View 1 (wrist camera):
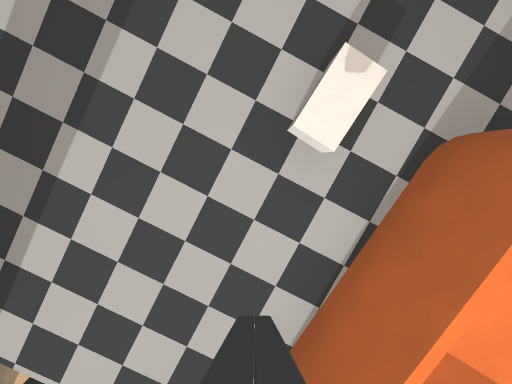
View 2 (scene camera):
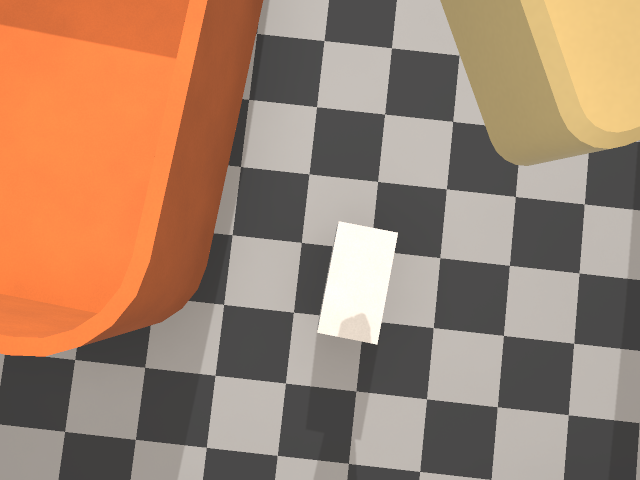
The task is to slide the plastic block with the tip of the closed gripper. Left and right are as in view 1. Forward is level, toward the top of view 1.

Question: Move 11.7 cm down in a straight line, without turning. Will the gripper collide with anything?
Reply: Yes.
